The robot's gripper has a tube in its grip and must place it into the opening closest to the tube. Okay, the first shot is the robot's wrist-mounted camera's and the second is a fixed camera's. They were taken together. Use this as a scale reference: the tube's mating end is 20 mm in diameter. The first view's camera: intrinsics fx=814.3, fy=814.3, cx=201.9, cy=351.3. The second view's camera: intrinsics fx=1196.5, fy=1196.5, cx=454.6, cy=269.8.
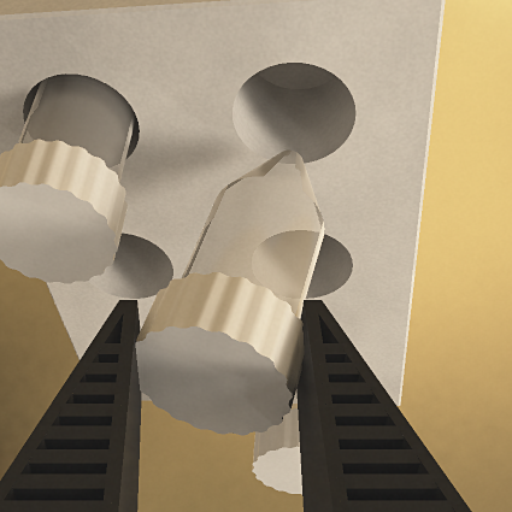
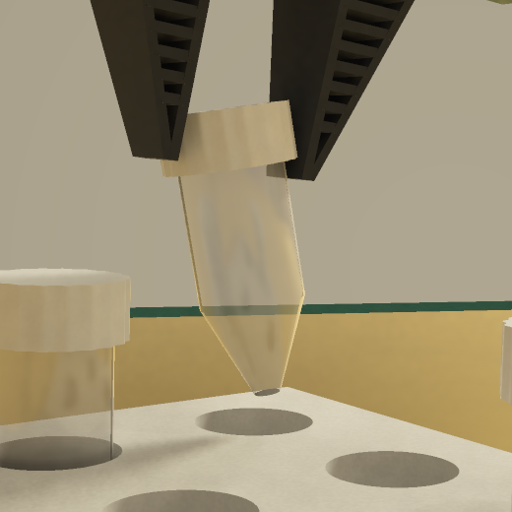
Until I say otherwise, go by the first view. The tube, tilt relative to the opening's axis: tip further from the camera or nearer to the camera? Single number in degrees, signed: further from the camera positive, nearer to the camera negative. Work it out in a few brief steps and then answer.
If it were straight, the tube would be seen about 41° from end-on
It's seen about 38° from end-on
Its rear end leans 41 - 38 = 3° nearer to the camera, so its tip points further from the camera
Answer: 3
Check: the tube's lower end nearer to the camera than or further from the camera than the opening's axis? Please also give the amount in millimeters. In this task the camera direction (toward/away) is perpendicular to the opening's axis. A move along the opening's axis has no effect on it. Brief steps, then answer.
The first view: tip at (290, 161), opening at (293, 116)
The second view: tip at (267, 392), opening at (253, 421)
Let g be the gap along the axis, d the offset away from the first view's camera, and s the offset to the right in the first view
s ≈ 0.0 mm
In the first view it looks 8.1 mm out along the axis: 0.61 g + 0.79 d = 8.1
In the second view it looks 5.5 mm out along the axis: 0.97 g - 0.2 d + 0.11 s = 5.5
Solving: g = 6.7 mm, d = 5.1 mm
Answer: 5.1 mm further
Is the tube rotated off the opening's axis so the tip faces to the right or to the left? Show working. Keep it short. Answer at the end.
Tip at (290, 161)
50 mm back along its center line: (217, 360)
If it were straight, that would be at (273, 380)
The difference has a component of 57.0 px to the left
At about 6.6 px/mm, that's 57.0 / 6.6 = 8.6 mm
Its rear end leans asin(8.6 / 50) = 10° that way, so its tip points to the right
Answer: Right
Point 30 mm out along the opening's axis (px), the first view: (284, 230)
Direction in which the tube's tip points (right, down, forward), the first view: [0.28, -0.74, 0.61]
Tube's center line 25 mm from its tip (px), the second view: (246, 265)
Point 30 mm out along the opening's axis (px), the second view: (257, 269)
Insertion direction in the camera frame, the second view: [-0.04, 0.99, 0.11]
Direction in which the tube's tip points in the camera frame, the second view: [0.13, 0.98, 0.16]
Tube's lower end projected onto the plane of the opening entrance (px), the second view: (266, 426)
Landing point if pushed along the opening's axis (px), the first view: (291, 137)
